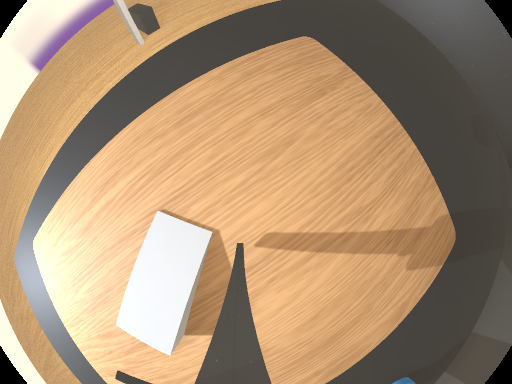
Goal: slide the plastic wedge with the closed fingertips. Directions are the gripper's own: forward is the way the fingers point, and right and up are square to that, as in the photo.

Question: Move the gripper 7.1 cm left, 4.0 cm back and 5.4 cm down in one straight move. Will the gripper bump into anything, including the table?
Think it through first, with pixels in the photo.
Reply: Path of the gripper's tip: (240, 246) to (167, 311)
Height above the table: 0.9 cm to 0.9 cm
After 5.0 cm, a finger hits the plastic wedge at (194, 282).
Answer: Yes

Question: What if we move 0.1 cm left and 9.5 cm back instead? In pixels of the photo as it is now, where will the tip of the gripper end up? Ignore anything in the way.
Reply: (233, 367)
